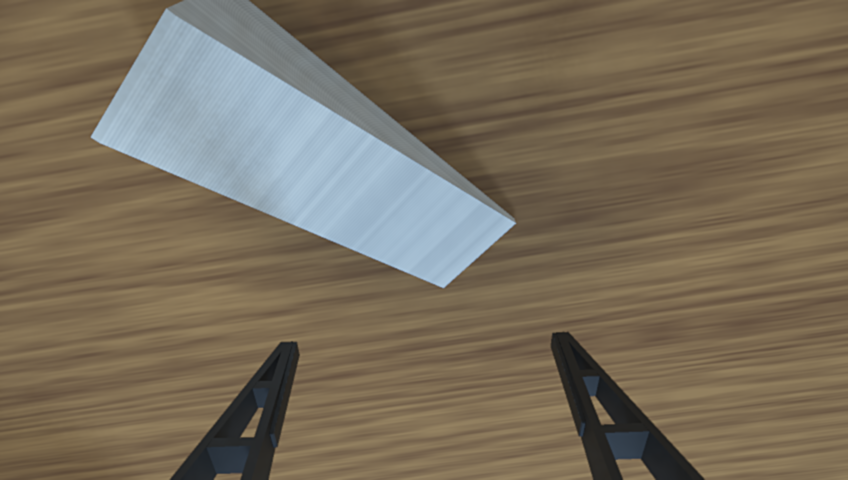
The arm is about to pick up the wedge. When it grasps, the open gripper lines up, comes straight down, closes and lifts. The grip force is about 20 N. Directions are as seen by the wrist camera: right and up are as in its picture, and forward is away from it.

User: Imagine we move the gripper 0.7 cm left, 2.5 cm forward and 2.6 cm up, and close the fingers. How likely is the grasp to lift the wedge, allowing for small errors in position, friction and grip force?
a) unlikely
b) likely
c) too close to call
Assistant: a
